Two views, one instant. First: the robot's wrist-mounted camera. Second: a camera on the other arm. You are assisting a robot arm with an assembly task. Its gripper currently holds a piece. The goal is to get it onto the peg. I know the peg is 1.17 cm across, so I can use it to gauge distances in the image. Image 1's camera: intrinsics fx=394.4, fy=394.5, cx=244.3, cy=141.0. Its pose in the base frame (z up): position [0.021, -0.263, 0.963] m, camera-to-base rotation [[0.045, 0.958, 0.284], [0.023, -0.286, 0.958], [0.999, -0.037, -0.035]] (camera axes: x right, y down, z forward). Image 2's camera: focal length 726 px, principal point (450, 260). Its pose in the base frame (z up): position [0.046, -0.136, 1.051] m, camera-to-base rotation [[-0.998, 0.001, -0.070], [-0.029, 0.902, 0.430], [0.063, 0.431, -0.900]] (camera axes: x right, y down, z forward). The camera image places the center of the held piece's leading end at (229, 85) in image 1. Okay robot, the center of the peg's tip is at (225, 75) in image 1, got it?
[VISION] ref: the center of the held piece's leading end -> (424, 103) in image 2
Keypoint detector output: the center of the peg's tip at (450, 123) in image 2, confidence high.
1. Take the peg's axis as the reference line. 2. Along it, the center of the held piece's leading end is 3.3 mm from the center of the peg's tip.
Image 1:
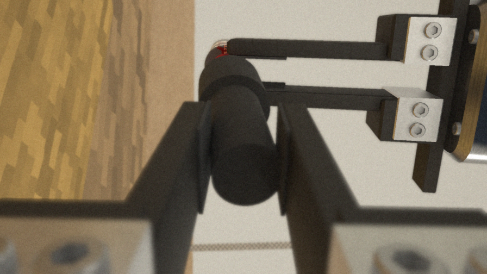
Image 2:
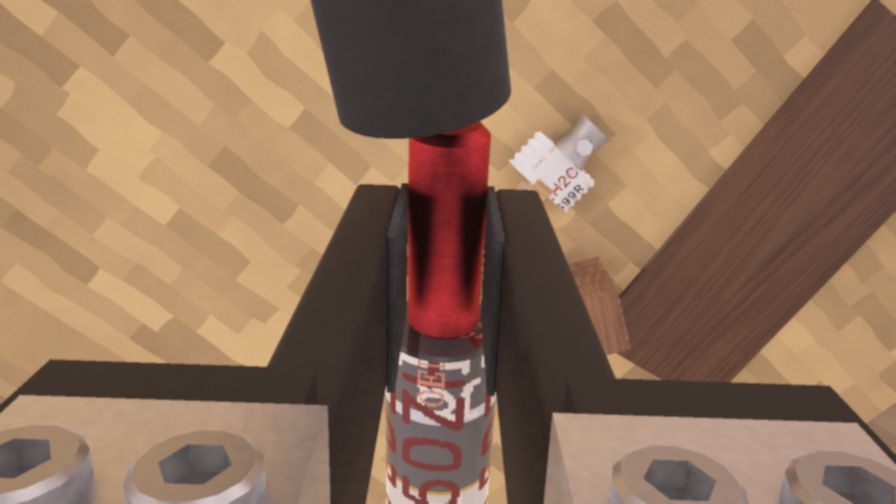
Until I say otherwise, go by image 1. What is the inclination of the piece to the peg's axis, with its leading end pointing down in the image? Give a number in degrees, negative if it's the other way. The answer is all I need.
-10
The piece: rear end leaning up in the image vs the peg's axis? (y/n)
no
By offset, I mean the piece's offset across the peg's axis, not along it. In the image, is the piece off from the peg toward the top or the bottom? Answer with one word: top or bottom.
bottom
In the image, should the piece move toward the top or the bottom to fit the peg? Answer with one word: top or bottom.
top
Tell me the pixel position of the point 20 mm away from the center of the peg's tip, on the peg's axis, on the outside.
(225, 82)
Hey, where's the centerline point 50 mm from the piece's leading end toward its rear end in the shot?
(241, 144)
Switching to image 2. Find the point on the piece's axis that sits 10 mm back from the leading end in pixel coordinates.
(412, 29)
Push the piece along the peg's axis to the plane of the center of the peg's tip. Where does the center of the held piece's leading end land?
(424, 126)
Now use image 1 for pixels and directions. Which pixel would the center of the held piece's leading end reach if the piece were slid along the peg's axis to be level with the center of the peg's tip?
(229, 84)
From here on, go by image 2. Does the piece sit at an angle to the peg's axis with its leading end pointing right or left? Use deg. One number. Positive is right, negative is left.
10
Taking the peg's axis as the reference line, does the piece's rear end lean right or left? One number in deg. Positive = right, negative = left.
-10
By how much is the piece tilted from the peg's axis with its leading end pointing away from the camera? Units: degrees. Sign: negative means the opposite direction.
3
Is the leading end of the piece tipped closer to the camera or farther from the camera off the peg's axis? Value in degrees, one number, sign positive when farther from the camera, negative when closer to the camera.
3
